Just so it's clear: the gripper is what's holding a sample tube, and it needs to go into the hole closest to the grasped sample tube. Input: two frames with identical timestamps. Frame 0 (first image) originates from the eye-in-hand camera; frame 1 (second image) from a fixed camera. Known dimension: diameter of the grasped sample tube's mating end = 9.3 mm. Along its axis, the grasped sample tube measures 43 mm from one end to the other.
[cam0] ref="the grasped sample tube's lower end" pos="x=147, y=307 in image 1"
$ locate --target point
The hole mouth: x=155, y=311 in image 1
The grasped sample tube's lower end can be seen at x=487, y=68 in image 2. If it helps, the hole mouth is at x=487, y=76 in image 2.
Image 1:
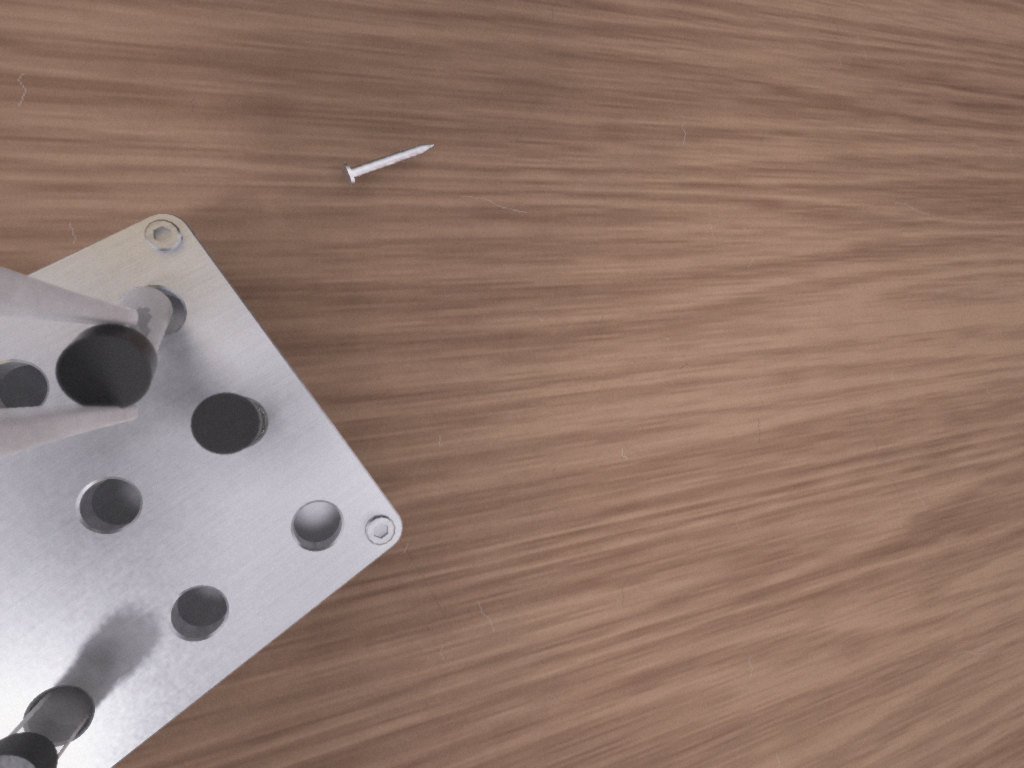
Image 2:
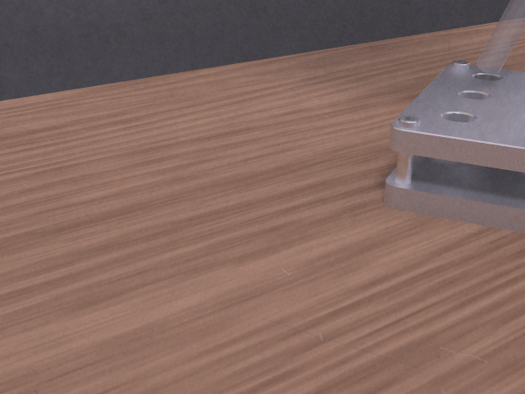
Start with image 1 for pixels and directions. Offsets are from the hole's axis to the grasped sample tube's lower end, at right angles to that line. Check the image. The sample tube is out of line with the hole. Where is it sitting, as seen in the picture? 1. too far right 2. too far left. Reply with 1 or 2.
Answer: 2
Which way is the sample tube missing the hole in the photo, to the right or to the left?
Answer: It's missing it to the left.
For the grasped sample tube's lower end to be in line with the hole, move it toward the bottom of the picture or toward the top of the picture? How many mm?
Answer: down, 0.1 mm
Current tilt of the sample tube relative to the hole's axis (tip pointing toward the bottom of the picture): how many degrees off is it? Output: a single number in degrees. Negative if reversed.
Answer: -22
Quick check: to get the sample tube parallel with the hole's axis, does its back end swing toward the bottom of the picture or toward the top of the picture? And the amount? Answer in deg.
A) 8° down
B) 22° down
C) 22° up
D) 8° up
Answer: C
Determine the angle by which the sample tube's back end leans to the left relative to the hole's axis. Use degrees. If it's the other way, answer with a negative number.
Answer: -6
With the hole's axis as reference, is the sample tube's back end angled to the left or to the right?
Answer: right
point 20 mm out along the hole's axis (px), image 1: x=128, y=291
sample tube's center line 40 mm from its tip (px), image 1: x=109, y=366
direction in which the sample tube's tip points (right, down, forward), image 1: [-0.41, -0.33, 0.85]
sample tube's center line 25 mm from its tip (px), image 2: x=519, y=11
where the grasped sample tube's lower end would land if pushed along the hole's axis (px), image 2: x=485, y=76
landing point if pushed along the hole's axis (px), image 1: x=151, y=310
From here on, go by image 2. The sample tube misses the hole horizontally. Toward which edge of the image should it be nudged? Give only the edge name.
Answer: right
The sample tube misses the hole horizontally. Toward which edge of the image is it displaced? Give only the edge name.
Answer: left
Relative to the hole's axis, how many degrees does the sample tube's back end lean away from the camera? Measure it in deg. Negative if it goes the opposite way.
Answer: -12
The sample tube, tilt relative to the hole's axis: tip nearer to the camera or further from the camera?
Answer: further
